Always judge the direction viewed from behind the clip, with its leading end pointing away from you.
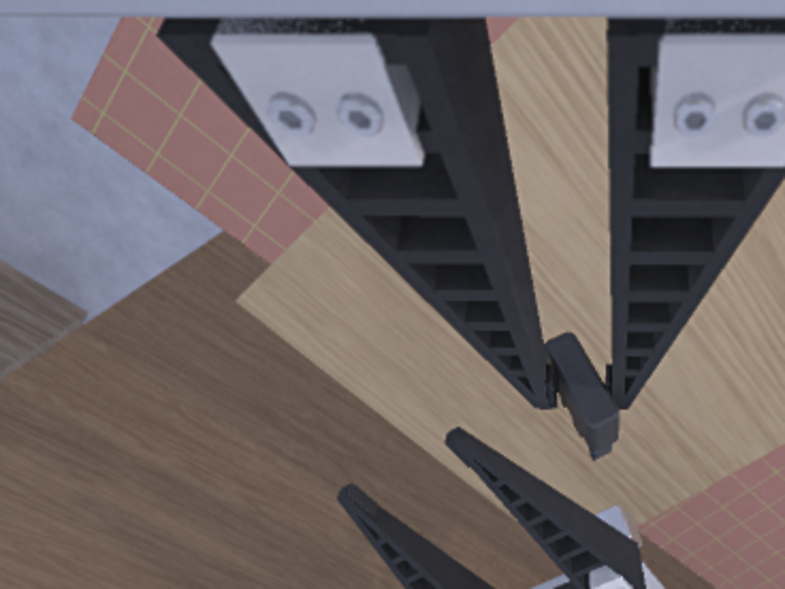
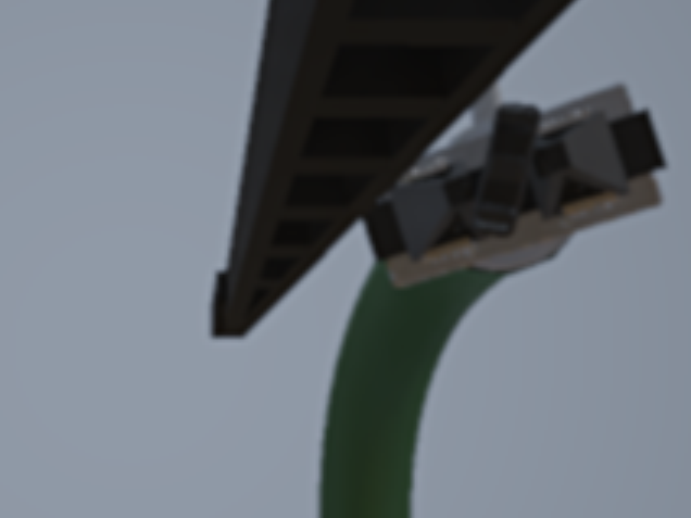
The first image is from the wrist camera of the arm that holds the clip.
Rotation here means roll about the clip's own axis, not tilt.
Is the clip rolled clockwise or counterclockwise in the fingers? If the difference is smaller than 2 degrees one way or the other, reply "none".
counterclockwise
